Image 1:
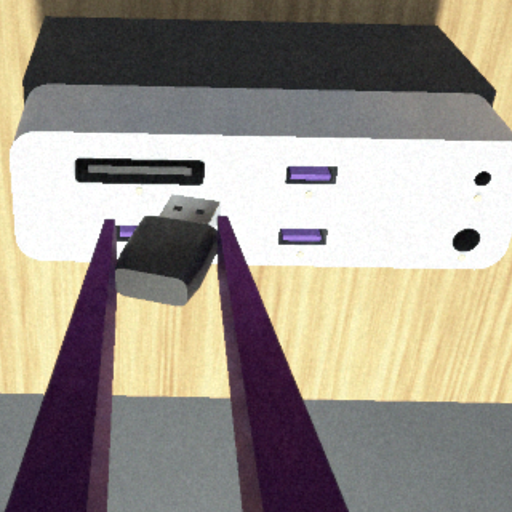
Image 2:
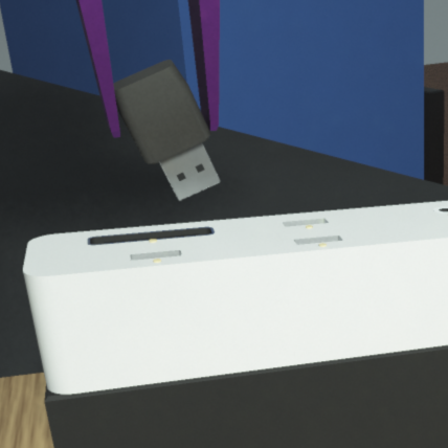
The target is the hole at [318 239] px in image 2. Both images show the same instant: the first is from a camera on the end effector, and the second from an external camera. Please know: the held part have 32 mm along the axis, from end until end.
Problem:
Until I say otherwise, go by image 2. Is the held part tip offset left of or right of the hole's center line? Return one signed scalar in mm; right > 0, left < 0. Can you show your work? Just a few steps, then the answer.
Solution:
Tip at (198,189), hole at (318,239)
Gap along the axis ≈ 12.1 mm
Pushed straight in, it lands at (203,233)
Its miss has a component of 114.1 px left
Scale that way ≈ 3.79 px/mm
Offset = 114.1 / 3.79 = 30.1 mm
Final answer: -30.1

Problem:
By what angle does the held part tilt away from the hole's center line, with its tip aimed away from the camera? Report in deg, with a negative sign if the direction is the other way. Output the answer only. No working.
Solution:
10

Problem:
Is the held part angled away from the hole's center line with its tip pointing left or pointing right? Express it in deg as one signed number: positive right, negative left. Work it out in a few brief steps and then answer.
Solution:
Tip at (198,189)
30 mm back along its center line: (145,81)
If it were straight, that would be at (185,69)
The difference has a component of 39.9 px left
At about 4.17 px/mm, that's 39.9 / 4.17 = 9.6 mm
Its tail end leans asin(9.6 / 30) = 19° that way, so its tip points right
Final answer: 19

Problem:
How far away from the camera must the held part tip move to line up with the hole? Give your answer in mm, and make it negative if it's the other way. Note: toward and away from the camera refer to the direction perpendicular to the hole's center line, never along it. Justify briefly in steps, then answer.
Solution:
Image 2: tip at (198,189), hole at (318,239)
Image 1: tip at (196,204), hole at (302,236)
Let g be the gap along the axis, d the offset away from image 2's camera, and s the offset to the right in image 2
s ≈ -30.1 mm
In image 2 it looks 14.3 mm out along the axis: 0.96 g + 0.29 d + 0.02 s = 14.3
In image 1 it looks -14.0 mm out along the axis: 0.53 g - 0.75 d + 0.4 s = -14.0
Solving: g = 12.1 mm, d = 11.2 mm
Final answer: -11.2

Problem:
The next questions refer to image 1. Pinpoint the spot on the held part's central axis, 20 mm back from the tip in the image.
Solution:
(168,254)

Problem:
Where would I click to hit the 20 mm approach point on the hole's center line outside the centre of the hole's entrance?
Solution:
(315,280)

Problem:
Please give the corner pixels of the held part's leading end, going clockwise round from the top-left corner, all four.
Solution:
(171,193), (221,200), (221,216), (172,209)

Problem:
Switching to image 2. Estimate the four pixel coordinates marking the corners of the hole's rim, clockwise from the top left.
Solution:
(293,239), (339,235), (343,240), (296,244)

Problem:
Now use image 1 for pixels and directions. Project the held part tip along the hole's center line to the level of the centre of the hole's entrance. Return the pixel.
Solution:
(194,181)

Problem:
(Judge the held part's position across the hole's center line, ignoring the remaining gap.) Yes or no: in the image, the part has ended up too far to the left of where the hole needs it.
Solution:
Yes

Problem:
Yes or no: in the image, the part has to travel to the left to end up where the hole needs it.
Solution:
No
